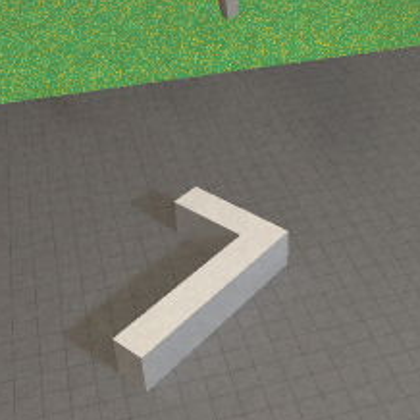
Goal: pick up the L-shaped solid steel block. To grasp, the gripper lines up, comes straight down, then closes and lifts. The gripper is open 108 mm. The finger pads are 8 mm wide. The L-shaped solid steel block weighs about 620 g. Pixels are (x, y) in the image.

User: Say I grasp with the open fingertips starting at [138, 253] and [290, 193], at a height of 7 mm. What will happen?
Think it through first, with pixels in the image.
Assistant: Way in: clear.
The fingers overlap it by 18 mm from their tips.
Width at the pads: 21 mm
Once gripped, the pads press on it about 10° from head-on.
Weight: about 620 g
Center of mass: [212, 273], 48 mm horizontally from the middle of where it's gripped
That's more twist than the pads can resist.
Answer: It swings in the fingers, since they grip too far from its center of mass.
